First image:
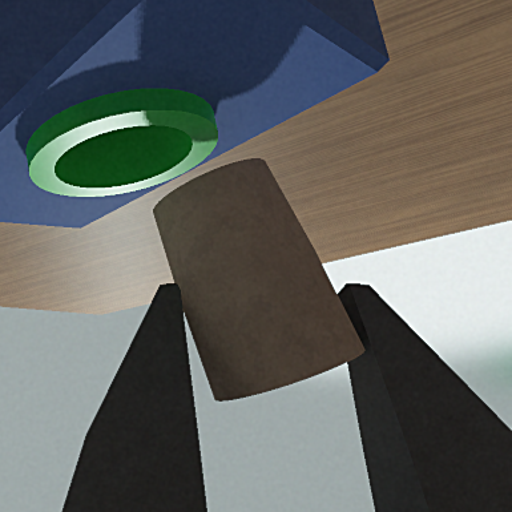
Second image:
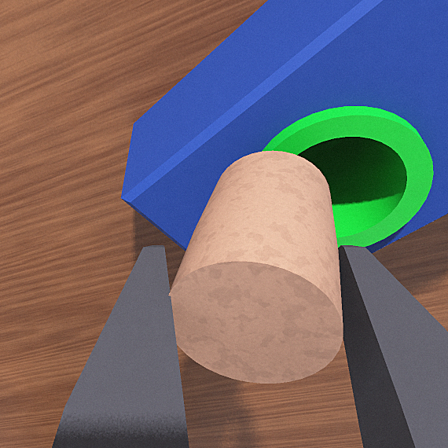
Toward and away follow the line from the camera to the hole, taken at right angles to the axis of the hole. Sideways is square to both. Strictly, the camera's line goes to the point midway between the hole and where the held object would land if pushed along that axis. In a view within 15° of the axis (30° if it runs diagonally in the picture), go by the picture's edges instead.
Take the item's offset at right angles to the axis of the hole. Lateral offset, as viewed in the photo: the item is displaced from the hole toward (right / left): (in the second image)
Left
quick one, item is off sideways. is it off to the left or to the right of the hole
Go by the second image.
to the left
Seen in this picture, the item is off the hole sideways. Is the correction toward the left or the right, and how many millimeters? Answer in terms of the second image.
Toward the right, 15 mm
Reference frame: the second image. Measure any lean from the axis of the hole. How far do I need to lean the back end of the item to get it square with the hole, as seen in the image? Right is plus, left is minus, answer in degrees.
9°
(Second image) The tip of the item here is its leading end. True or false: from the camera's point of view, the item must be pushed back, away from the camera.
True
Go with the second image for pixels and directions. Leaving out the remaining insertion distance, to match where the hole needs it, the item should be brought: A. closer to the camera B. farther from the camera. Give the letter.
B
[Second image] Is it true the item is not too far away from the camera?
Yes
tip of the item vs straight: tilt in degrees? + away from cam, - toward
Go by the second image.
+5°
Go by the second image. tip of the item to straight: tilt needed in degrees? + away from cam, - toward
-5°
